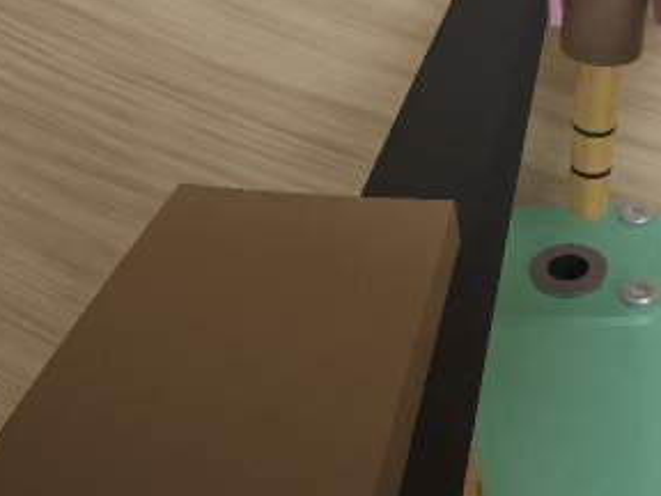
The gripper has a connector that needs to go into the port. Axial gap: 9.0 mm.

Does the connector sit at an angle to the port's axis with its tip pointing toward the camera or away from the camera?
Away
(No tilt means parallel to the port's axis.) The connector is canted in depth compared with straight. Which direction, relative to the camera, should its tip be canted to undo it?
Toward the camera
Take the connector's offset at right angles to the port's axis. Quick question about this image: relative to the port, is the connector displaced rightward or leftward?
It's displaced rightward.
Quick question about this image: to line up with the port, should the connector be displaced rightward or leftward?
It should be displaced leftward.
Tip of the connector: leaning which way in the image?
Left
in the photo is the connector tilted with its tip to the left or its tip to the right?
left
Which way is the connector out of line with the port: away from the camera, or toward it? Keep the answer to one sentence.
It is out of line away from the camera.
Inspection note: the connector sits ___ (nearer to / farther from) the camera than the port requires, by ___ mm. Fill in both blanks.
Farther from, 3 mm
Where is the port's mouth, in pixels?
(568, 267)
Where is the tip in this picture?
(586, 212)
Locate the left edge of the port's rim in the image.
(546, 268)
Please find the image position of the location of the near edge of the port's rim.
(568, 280)
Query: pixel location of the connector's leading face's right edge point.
(600, 213)
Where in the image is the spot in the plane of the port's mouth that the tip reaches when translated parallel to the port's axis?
(588, 256)
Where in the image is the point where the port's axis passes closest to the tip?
(565, 223)
